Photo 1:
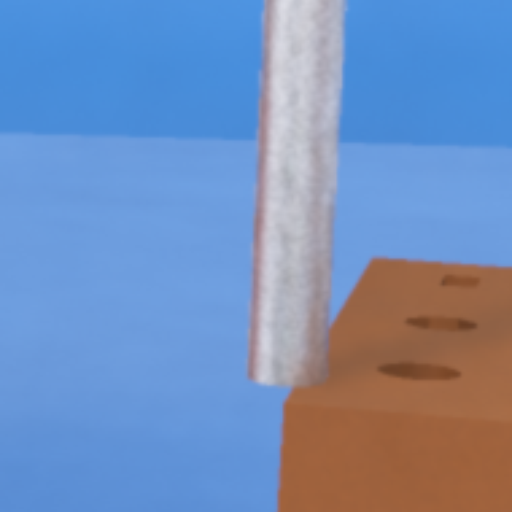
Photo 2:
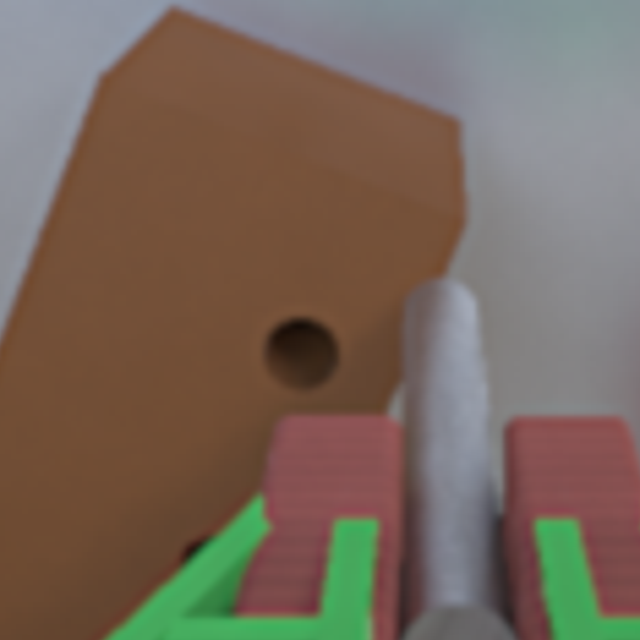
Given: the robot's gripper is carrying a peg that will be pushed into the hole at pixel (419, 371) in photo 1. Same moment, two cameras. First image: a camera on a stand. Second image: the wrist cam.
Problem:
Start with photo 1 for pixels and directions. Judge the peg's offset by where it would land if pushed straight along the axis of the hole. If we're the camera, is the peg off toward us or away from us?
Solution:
toward us
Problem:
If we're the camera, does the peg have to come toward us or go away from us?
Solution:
away from us
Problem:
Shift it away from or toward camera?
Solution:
Away
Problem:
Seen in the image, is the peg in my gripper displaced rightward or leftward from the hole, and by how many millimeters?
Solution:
Leftward, 10.2 mm
